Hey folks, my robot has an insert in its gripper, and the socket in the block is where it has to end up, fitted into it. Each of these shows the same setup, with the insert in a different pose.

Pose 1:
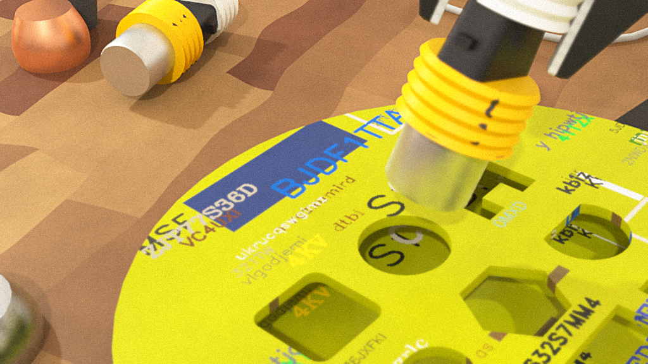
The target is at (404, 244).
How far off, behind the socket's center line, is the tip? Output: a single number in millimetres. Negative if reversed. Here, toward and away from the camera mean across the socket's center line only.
-3.0
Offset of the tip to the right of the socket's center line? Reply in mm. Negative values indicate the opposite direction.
5.2
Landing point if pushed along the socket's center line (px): (423, 251)

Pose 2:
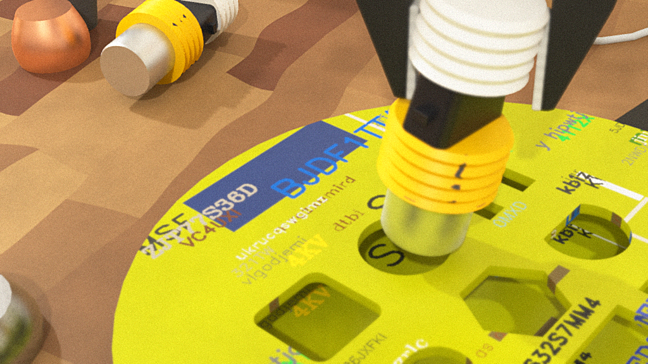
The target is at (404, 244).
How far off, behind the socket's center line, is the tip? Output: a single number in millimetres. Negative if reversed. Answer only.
-1.4
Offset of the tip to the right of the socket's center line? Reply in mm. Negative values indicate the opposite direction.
4.7
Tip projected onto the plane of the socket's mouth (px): (421, 247)

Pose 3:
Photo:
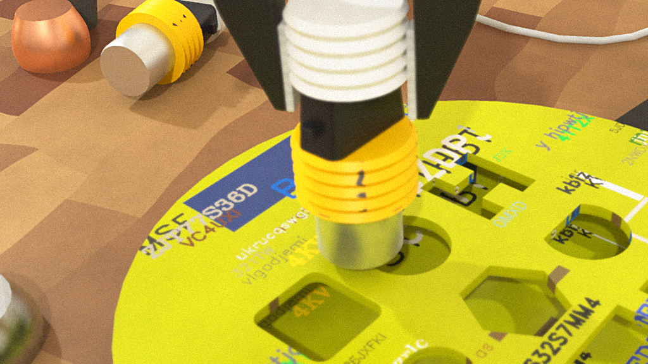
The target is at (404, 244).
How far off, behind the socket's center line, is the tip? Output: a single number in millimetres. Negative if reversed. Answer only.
-4.7
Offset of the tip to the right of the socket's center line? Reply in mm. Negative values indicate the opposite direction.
-12.0
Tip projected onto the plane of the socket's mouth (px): (360, 255)
